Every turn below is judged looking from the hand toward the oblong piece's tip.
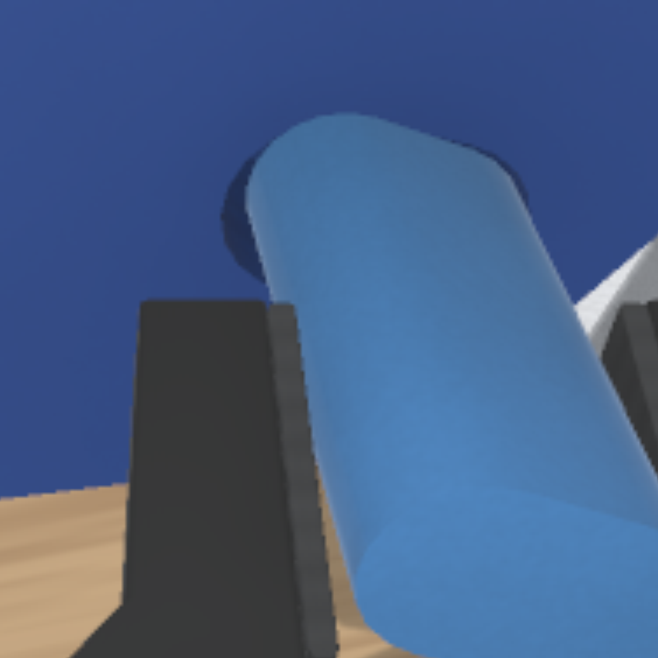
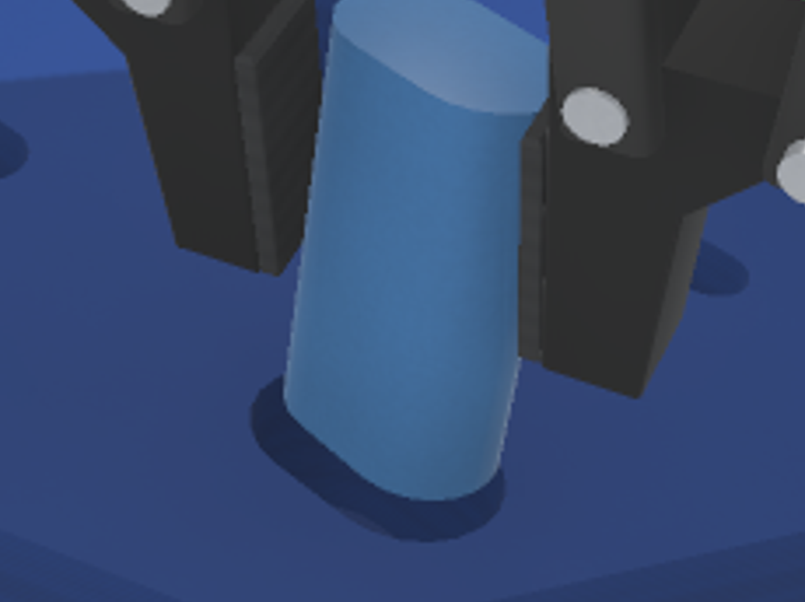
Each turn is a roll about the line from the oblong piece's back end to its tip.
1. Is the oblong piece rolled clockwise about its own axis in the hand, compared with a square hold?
Yes
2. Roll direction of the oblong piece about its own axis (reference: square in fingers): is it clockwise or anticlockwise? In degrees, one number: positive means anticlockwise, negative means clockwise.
-23
